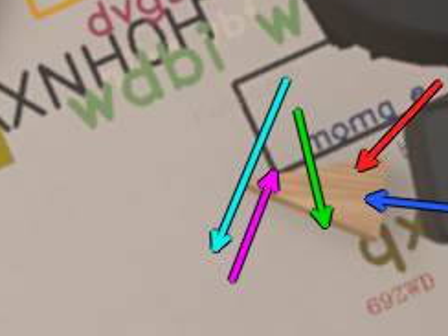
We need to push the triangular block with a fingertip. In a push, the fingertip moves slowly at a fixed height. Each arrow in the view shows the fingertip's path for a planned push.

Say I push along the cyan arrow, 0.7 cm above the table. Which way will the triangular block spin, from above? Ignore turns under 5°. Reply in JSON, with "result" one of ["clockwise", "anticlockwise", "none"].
{"result": "anticlockwise"}
